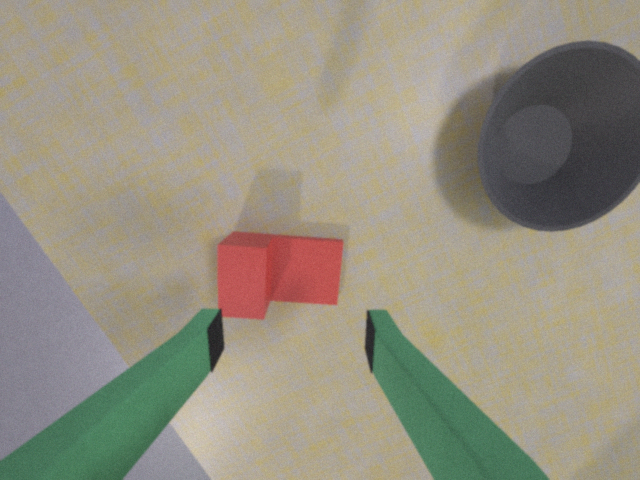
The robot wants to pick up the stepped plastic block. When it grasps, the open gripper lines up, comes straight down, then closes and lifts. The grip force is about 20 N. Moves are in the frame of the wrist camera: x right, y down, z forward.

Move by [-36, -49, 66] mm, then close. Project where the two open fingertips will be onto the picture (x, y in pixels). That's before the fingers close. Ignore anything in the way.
[202, 230] and [300, 231]

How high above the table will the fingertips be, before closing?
20 mm

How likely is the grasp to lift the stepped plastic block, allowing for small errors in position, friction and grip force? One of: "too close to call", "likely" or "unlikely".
likely
